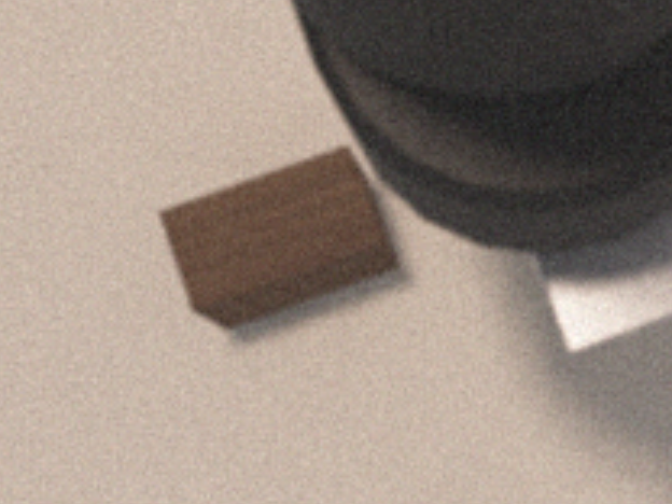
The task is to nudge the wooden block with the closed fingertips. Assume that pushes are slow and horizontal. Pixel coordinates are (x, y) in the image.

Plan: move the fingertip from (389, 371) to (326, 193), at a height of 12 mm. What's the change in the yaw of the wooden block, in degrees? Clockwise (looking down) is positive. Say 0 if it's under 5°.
-56
